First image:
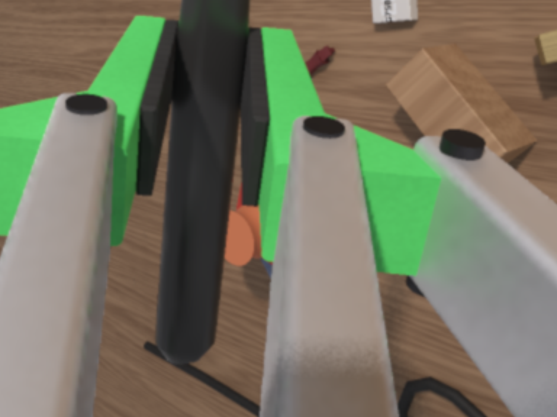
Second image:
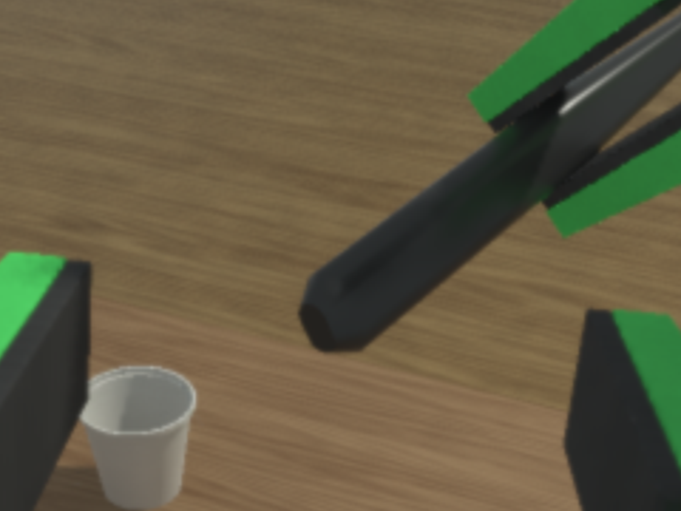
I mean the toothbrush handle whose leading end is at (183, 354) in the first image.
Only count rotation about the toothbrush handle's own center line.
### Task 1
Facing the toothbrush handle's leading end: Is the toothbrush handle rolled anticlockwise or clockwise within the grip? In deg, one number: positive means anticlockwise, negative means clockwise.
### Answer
-17
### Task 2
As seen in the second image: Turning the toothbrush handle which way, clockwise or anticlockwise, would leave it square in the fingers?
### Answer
anticlockwise
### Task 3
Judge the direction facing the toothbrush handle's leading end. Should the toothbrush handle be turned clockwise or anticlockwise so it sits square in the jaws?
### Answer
anticlockwise
